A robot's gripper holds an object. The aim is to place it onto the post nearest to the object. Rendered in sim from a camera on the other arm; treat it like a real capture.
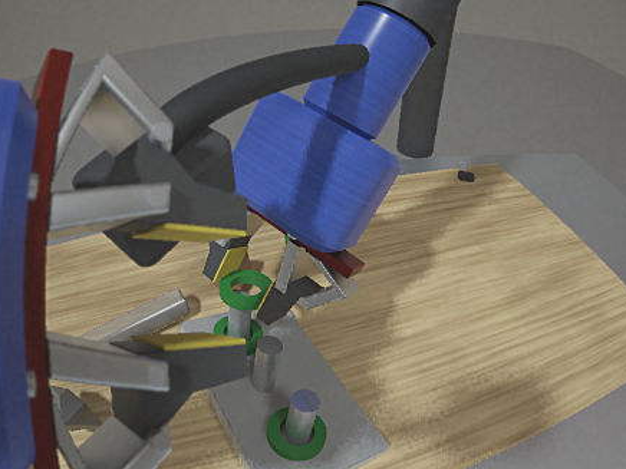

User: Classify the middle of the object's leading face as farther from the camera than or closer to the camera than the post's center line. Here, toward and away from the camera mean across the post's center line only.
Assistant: Farther
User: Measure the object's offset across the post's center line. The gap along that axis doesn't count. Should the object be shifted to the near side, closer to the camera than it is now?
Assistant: Yes
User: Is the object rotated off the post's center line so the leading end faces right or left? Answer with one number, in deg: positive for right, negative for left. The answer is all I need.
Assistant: 2
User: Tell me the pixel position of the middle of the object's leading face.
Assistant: (245, 293)
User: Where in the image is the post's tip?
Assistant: (241, 299)
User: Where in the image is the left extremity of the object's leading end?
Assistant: (219, 290)
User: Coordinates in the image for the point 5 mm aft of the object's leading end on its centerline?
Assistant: (246, 286)
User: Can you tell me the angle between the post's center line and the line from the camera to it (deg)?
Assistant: 49
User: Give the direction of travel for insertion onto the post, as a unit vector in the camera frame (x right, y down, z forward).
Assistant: [-0.20, 0.78, 0.59]
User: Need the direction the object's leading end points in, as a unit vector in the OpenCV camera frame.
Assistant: [-0.17, 0.80, 0.58]
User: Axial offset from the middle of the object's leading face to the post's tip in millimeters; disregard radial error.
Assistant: 3 mm
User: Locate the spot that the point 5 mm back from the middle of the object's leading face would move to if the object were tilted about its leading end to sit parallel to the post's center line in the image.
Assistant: (246, 286)
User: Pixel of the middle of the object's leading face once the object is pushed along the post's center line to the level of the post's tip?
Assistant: (245, 296)
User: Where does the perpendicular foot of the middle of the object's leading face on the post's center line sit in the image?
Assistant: (241, 295)
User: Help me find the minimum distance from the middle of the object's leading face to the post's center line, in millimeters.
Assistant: 4
